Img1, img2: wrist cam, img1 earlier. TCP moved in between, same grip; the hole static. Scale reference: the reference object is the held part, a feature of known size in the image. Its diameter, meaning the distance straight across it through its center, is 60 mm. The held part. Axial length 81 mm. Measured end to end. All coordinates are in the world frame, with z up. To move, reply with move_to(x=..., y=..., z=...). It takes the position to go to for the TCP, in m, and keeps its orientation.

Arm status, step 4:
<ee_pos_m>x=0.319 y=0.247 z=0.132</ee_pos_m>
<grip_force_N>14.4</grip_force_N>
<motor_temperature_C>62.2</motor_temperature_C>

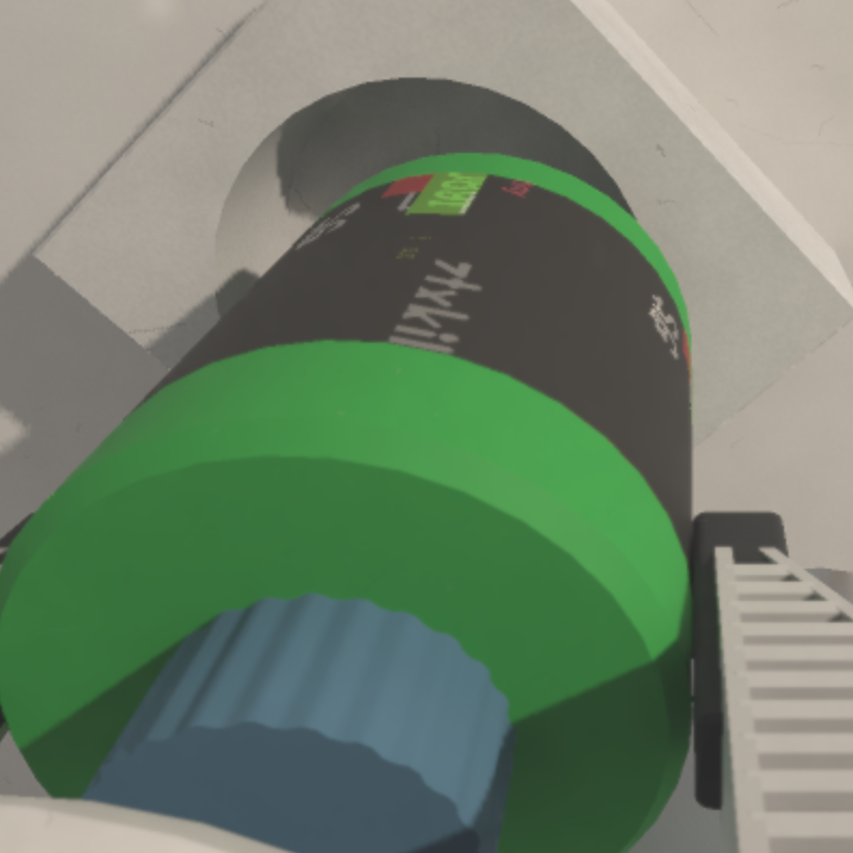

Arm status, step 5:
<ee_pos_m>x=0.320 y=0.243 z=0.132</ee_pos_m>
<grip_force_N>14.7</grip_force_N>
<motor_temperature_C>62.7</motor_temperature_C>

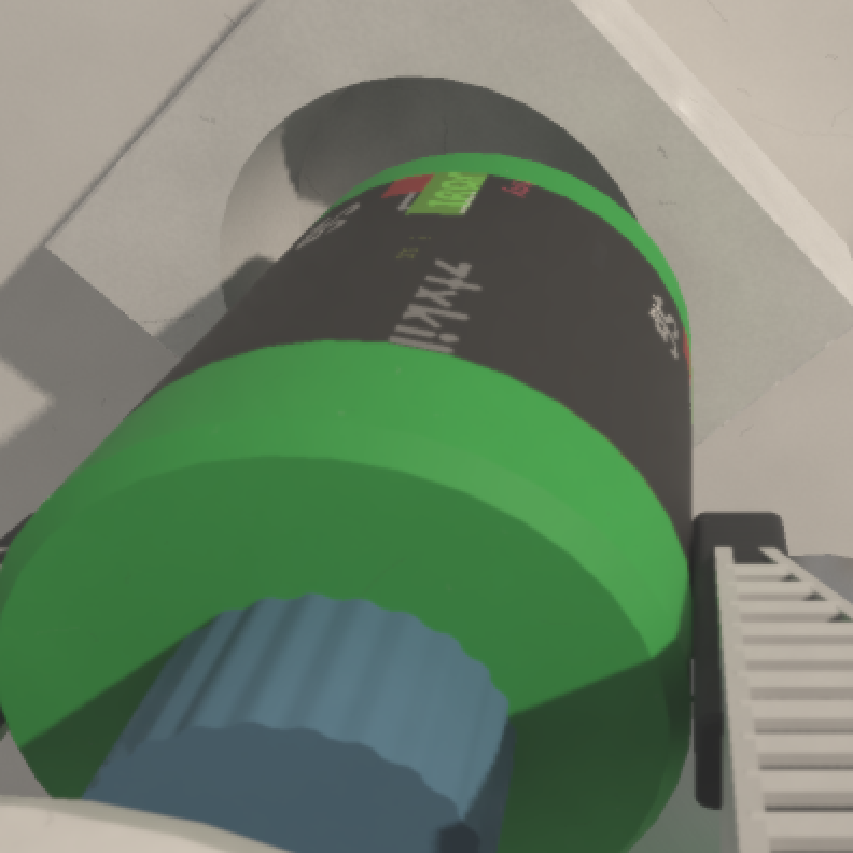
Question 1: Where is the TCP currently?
x=0.320 y=0.243 z=0.132
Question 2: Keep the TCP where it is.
move_to(x=0.320, y=0.243, z=0.132)
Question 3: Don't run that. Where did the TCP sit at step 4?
x=0.319 y=0.247 z=0.132
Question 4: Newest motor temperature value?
62.7 C
